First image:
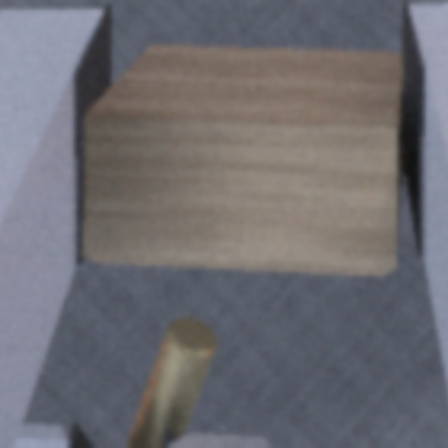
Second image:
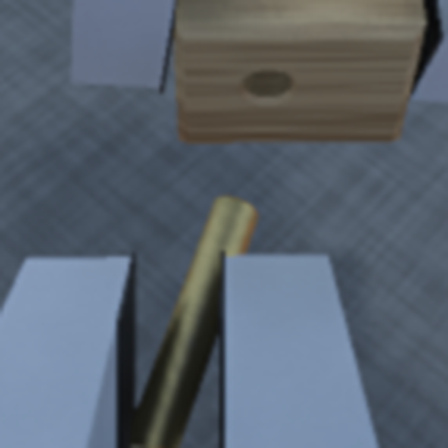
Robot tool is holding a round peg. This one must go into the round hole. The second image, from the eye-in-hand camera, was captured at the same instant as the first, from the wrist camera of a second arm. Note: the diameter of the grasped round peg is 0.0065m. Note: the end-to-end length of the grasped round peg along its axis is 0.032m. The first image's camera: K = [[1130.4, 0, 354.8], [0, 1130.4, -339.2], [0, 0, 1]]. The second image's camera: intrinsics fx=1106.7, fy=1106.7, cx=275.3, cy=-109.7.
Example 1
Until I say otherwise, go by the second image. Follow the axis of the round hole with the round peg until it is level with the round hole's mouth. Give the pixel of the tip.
(236, 108)
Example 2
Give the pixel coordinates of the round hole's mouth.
(268, 87)
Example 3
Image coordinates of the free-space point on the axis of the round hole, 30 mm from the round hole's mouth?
(274, 295)
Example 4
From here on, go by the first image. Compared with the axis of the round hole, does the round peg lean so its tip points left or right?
Right
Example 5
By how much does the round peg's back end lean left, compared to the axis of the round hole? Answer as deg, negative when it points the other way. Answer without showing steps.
18
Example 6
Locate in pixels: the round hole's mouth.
(223, 223)
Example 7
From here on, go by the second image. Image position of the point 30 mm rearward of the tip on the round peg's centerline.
(154, 438)
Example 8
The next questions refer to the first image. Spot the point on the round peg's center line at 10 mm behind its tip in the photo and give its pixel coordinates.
(167, 407)
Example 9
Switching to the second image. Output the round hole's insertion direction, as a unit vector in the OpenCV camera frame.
[-0.03, -0.72, 0.70]
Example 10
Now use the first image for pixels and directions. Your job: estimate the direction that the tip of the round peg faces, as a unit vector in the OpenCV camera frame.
[0.33, -0.94, -0.07]
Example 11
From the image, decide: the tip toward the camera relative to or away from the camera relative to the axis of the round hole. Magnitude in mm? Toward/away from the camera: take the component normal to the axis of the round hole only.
Away, 5.9 mm
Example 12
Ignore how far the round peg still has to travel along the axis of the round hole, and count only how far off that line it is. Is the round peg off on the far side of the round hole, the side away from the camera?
Yes
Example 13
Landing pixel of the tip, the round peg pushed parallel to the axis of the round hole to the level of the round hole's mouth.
(196, 203)
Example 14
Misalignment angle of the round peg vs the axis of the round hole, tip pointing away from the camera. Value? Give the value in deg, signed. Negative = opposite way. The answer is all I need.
-11
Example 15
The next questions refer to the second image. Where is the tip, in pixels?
(237, 206)
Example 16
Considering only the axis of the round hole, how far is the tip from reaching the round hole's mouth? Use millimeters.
15.3 mm
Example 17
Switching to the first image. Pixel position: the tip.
(193, 333)
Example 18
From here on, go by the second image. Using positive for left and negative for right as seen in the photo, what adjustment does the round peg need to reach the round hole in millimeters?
-4.5 mm
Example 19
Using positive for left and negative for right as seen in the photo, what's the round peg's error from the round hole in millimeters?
+4.5 mm
